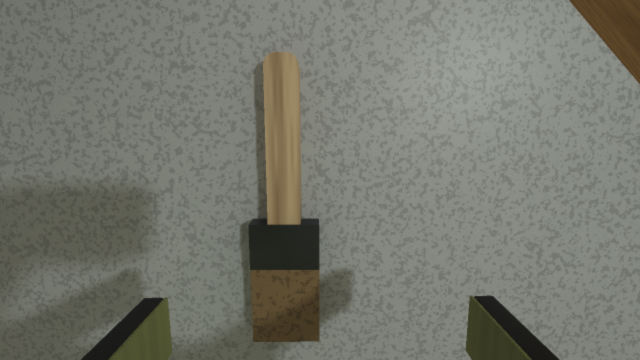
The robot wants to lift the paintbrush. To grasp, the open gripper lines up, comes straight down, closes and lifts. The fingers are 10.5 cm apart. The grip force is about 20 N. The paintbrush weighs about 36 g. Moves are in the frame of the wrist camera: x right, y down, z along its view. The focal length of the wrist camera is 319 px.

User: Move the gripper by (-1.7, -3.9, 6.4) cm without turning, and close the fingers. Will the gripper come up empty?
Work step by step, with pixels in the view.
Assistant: Open fingertips: (193, 201) and (382, 200)
Their height above the table: 0.9 cm
Way in: clear.
The fingers overlap it by 0.3 cm from their tips.
Width at the pads: 1.7 cm
Once gripped, the pads press on it head-on.
Weight: about 36 g
Center of mass: (285, 225), 1.4 cm horizontally from the middle of where it's gripped
The pads can hold that.
Answer: No

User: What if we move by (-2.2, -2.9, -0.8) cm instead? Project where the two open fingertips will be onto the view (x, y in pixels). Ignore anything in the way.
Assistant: (93, 246) and (411, 244)

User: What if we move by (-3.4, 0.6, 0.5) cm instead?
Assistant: (82, 336) and (367, 334)
